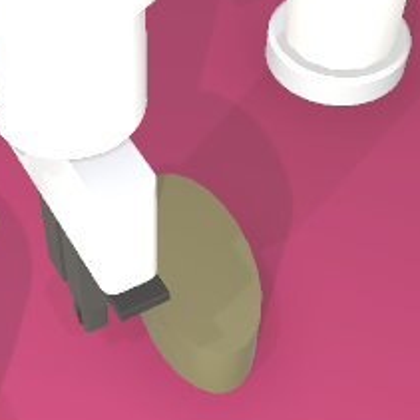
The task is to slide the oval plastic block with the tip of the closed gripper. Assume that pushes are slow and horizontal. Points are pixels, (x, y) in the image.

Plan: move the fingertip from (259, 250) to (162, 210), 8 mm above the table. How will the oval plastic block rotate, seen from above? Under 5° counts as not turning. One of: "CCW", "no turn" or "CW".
CCW
